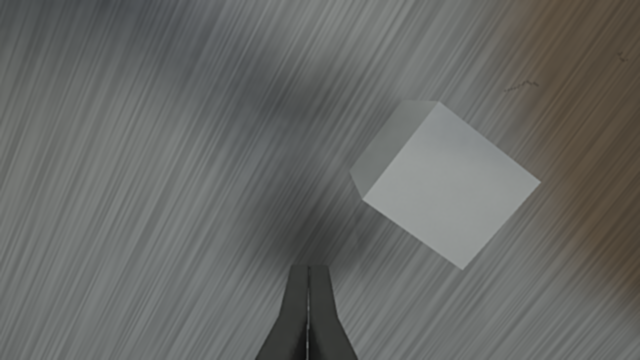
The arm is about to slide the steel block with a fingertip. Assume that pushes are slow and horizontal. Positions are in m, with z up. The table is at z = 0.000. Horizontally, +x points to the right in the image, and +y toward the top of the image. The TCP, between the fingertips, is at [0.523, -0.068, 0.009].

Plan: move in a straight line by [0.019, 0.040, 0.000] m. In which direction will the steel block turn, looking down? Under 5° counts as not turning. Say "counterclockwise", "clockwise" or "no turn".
clockwise

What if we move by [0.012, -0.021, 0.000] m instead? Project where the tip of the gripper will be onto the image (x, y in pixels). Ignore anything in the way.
[344, 346]

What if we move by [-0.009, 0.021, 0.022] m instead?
[270, 266]
